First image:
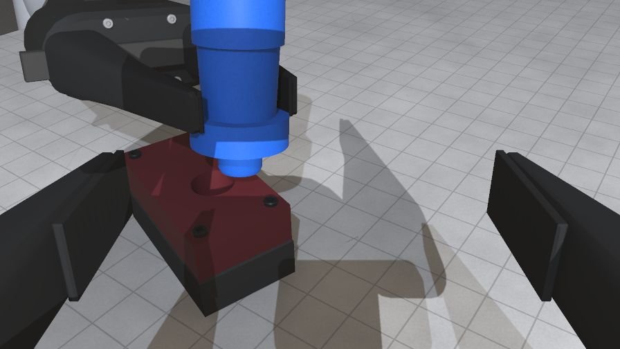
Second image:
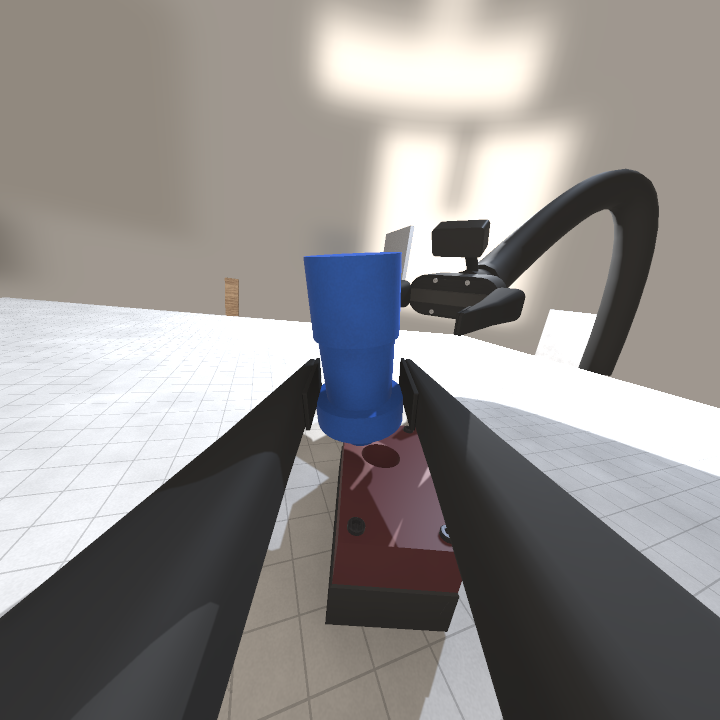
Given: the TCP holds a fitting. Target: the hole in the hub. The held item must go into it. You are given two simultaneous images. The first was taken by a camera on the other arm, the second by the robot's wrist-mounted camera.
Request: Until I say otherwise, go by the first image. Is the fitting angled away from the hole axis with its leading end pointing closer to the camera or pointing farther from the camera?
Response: closer
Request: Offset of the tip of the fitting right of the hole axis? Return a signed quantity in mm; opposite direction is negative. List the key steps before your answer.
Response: Leading end at [240, 169], hole at [212, 182]
Gap along the axis ≈ 5.9 mm
Pushed straight in, it lands at [241, 181]
Its miss has a component of 28.7 px right
Scale that way ≈ 2.43 px/mm
Offset = 28.7 / 2.43 = 11.8 mm
Answer: 11.8
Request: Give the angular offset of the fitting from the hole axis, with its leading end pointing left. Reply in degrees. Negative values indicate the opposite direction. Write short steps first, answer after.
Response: Leading end at [240, 169]
50 mm back along its center line: [238, 45]
If it were straight, that would be at [227, 53]
The difference has a component of 13.1 px right
At about 2.73 px/mm, that's 13.1 / 2.73 = 4.8 mm
Its upper end leans asin(4.8 / 50) = 6° that way, so its leading end points left
Answer: 6
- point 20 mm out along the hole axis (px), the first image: [206, 141]
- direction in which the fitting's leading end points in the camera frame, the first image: [-0.04, 0.93, 0.36]
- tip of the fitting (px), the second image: [361, 434]
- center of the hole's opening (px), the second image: [380, 455]
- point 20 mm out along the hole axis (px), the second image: [387, 417]
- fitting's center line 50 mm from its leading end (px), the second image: [356, 336]
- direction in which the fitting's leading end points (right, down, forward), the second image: [0.04, 0.90, 0.43]
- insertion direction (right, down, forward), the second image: [-0.13, 0.95, 0.29]
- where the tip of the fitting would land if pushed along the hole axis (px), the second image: [359, 445]
